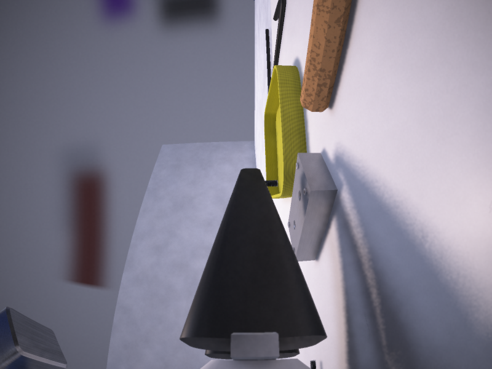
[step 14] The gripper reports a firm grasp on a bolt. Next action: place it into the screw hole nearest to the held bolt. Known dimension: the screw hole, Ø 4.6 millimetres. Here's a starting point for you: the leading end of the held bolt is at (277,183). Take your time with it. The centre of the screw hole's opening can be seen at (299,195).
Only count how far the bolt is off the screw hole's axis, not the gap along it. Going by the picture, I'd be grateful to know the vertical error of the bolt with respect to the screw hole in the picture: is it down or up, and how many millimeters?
Up, 7.5 mm

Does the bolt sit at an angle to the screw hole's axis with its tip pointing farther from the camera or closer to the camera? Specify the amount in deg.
Hard to tell from this view: probably between 30 deg closer and 5 deg farther. I'd look again from closer, or from another side.

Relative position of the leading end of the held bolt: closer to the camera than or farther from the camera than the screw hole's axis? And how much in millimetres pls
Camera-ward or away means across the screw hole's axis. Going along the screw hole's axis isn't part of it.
Can't tell exactly from this view: probably between 0.0 mm and 11.0 mm farther. A closer look or another angle would help.
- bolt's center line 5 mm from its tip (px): (268,183)
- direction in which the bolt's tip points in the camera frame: [1.00, -0.02, 0.01]
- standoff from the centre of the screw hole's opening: 12.7 mm
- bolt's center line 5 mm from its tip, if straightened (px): (268,183)
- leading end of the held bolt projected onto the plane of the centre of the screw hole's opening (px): (298,182)
